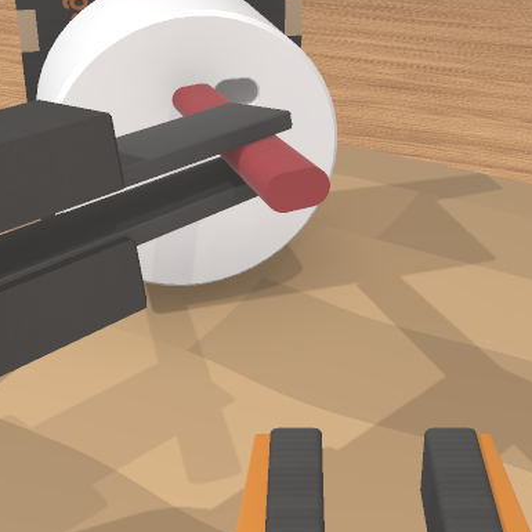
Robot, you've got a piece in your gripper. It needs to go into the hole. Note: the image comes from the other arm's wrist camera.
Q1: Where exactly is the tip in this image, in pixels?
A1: (194, 98)

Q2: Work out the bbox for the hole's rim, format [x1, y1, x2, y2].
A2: [214, 79, 258, 107]

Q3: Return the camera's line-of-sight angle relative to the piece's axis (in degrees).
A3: 15 degrees

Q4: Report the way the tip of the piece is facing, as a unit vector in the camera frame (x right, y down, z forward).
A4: [-0.32, -0.26, 0.91]

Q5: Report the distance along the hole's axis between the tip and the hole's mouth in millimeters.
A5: 0.7 mm

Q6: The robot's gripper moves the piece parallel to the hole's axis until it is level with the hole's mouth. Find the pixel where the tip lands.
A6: (193, 97)

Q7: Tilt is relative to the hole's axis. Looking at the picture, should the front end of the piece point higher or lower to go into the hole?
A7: higher

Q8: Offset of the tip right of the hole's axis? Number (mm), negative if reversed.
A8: -12.6

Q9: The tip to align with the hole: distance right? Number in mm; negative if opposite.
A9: 12.6

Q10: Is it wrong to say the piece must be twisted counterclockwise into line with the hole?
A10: Yes

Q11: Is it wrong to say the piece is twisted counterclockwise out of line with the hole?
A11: No
